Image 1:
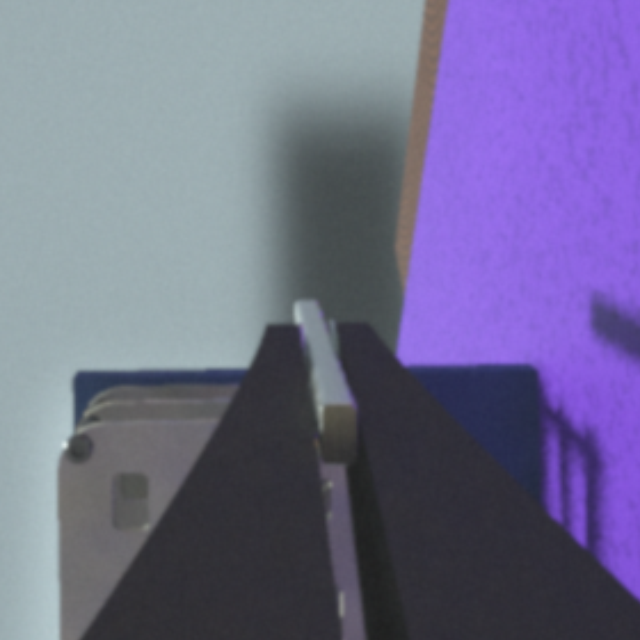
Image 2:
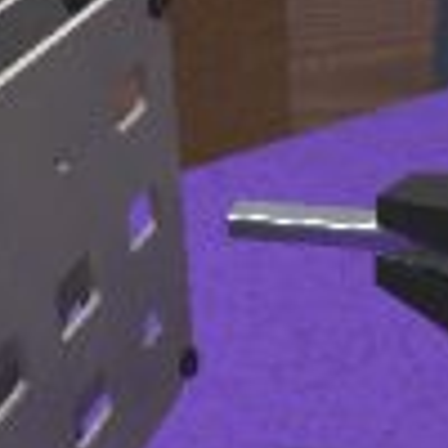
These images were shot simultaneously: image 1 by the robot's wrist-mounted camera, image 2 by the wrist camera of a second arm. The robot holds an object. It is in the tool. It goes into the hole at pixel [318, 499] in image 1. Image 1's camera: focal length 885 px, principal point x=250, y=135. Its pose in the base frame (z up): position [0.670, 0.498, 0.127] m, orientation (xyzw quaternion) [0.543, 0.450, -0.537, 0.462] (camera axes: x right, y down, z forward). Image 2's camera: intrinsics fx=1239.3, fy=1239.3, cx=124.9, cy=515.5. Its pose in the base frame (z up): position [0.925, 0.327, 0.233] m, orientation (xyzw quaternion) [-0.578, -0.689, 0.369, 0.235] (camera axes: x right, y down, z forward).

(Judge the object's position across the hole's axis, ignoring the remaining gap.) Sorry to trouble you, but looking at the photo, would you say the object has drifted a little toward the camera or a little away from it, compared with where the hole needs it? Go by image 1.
toward
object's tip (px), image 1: x=306, y=319
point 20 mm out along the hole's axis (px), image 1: x=325, y=537
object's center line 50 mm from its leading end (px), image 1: x=323, y=377
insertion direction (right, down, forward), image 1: [0.00, 0.00, 1.00]
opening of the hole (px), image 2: x=155, y=325
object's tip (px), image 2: x=234, y=218
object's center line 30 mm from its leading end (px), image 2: x=370, y=230
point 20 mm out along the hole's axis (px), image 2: x=253, y=337
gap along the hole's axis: 1.4 mm
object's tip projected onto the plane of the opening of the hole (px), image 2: x=227, y=218
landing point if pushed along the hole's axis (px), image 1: x=306, y=318
